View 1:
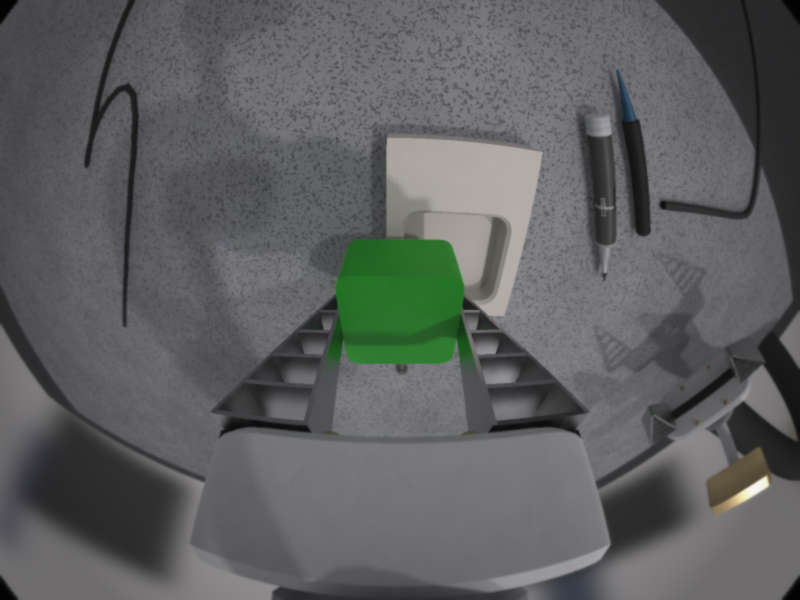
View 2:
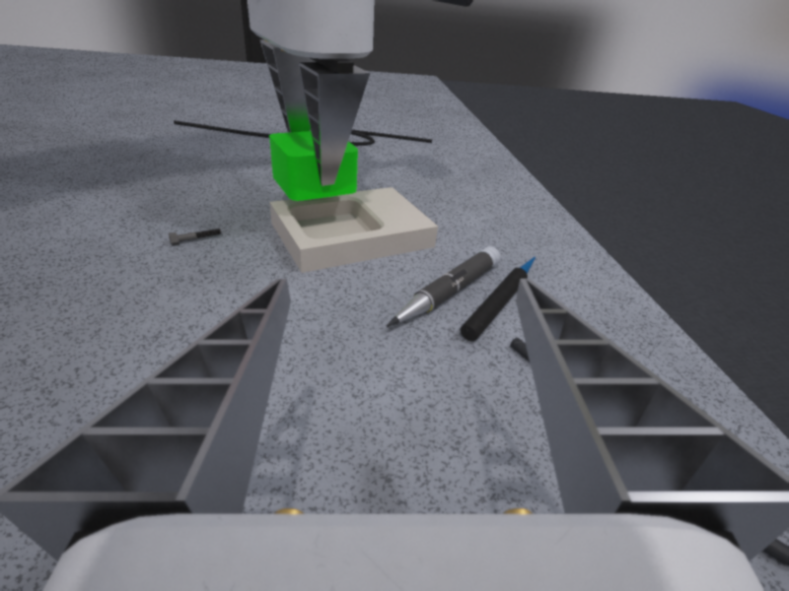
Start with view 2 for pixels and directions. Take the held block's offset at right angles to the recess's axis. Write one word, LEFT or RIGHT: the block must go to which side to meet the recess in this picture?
RIGHT

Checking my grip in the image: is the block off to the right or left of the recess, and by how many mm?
Left, 14.7 mm

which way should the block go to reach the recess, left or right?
right

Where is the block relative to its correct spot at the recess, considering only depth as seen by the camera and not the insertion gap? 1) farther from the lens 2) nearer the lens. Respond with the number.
1
